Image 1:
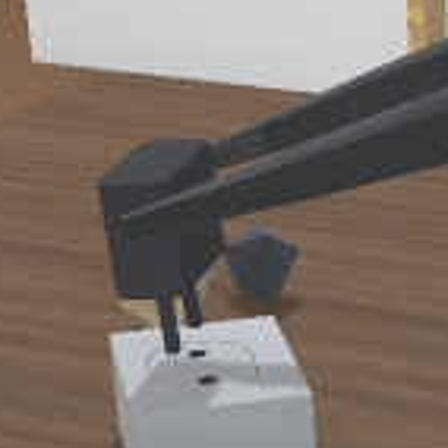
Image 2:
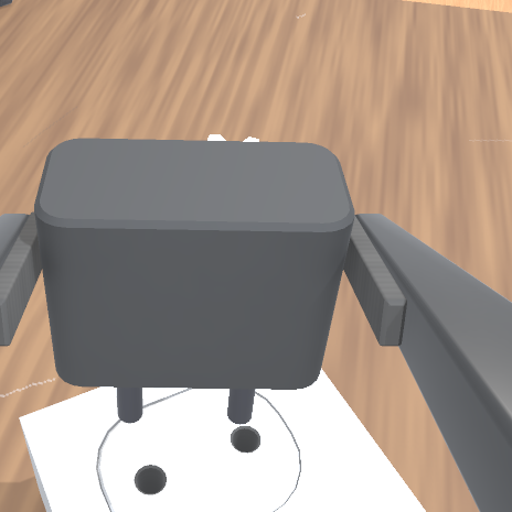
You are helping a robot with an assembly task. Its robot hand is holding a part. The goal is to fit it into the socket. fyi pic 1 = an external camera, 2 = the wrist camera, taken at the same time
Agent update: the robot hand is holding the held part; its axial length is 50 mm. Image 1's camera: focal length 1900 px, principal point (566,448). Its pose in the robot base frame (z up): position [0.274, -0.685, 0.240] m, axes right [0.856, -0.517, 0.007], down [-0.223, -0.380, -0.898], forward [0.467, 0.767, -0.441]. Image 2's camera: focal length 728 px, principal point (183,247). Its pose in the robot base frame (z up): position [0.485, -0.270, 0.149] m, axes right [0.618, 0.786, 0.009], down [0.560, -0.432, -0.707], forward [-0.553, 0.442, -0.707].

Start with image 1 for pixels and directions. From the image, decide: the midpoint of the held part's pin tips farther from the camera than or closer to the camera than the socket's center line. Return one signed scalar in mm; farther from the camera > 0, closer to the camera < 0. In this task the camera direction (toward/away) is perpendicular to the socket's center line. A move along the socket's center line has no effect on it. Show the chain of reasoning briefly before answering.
Image 1: lower end at (184,339), socket at (202,366)
Image 2: lower end at (184,415), socket at (199,459)
Let g be the gap along the axis, d the offset away from image 1's camera, and s the offset to the right in image 1
s ≈ -4.1 mm
In image 1 it looks 7.7 mm out along the axis: 0.92 g + 0.4 d = 7.7
In image 2 it looks -2.9 mm across the axis (right is positive): 0.93 d + 0.38 s = -2.9
Solving: g = 9.0 mm, d = -1.4 mm
So: -1.4
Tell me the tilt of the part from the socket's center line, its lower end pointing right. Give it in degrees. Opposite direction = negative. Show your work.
Lower end at (184,339)
50 mm back along its center line: (153,160)
If it were straight, that would be at (168,161)
The difference has a component of 15.2 px left
At about 3.94 px/mm, that's 15.2 / 3.94 = 3.9 mm
Its back end leans asin(3.9 / 50) = 4° that way, so its lower end points right
So: 4
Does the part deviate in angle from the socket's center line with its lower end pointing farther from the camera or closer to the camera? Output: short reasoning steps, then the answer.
If it were straight, the part would be seen about 68° from end-on
It's seen about 70° from end-on
Its back end leans 70 - 68 = 2° farther from the camera, so its lower end points closer to the camera
So: closer
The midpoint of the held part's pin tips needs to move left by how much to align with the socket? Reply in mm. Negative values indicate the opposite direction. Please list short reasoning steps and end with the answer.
Lower end at (184,339), socket at (202,366)
Gap along the axis ≈ 8.9 mm
Pushed straight in, it lands at (187,369)
Its miss has a component of 15.2 px left
Scale that way ≈ 3.73 px/mm
Offset = 15.2 / 3.73 = 4.1 mm
So: -4.1
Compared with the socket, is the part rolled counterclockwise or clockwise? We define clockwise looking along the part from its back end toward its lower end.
clockwise
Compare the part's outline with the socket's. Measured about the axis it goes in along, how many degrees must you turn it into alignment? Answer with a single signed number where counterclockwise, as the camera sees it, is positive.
+25 degrees
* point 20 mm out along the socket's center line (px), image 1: (196,298)
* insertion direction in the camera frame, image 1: [-0.01, 0.90, 0.44]
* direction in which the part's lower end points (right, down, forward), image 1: [0.08, 0.91, 0.42]
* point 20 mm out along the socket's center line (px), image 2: (202,396)
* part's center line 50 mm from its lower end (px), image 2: (194,178)
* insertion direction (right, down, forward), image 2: [-0.01, 0.71, 0.71]
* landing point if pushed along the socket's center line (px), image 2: (184,441)
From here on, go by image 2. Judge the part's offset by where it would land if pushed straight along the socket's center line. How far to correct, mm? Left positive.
-2.8 mm
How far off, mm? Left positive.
2.8 mm
